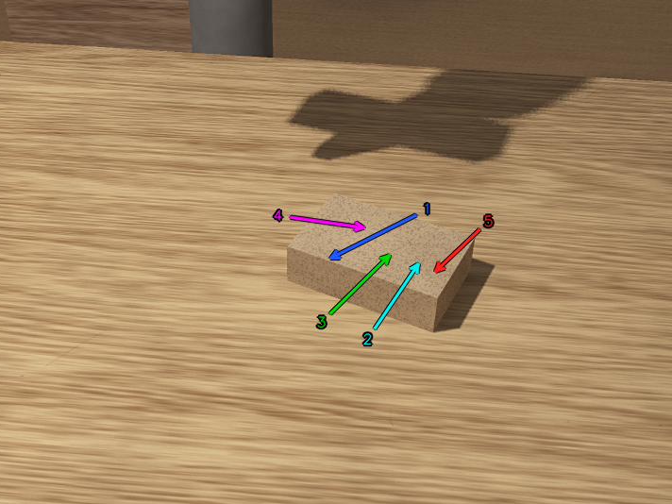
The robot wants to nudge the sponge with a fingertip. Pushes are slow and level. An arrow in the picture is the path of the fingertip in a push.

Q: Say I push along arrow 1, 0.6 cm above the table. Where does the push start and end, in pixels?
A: From (415, 215) to (331, 257)

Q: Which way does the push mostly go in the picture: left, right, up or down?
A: left

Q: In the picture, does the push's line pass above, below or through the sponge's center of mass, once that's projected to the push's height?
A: Above it

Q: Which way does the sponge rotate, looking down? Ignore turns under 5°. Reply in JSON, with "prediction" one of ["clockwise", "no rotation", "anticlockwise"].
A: {"prediction": "anticlockwise"}
